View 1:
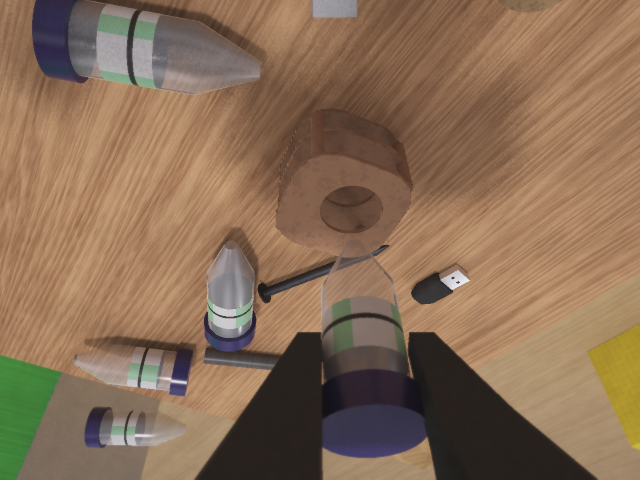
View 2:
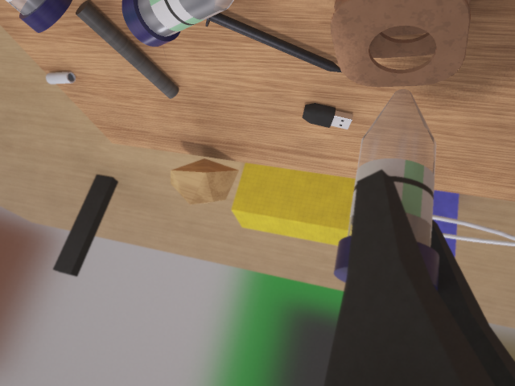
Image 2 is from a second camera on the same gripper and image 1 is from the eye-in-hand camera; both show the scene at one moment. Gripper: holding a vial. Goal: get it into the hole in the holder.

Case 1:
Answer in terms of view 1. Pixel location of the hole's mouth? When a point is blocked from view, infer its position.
(351, 210)
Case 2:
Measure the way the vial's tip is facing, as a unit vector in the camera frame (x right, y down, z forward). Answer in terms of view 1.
[-0.01, -0.68, 0.73]
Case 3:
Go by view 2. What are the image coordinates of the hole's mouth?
(401, 51)
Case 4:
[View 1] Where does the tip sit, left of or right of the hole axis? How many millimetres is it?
0.1 mm left
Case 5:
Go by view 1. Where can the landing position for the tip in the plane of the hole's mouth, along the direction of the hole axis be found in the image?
(350, 204)
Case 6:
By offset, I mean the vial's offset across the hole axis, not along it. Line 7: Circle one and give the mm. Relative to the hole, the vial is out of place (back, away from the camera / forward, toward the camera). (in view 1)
Forward, toward the camera, 3.4 mm
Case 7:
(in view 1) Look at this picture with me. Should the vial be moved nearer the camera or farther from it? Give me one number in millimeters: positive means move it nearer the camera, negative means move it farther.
-3.4 mm
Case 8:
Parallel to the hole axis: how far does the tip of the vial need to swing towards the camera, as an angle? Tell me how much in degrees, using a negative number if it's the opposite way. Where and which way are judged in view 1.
1
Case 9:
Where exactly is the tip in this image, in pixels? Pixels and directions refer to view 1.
(353, 245)
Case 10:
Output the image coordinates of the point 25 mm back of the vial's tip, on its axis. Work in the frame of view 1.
(358, 297)
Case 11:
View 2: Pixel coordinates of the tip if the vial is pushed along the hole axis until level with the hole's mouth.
(409, 47)
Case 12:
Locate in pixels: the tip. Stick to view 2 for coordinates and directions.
(402, 94)
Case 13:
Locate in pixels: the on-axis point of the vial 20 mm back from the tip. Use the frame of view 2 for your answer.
(398, 139)
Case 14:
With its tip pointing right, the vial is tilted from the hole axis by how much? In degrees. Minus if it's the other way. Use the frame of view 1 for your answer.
-1
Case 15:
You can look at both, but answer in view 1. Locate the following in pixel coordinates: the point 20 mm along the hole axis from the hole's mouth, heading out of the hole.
(354, 245)
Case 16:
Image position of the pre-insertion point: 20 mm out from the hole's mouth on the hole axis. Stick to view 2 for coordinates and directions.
(395, 90)
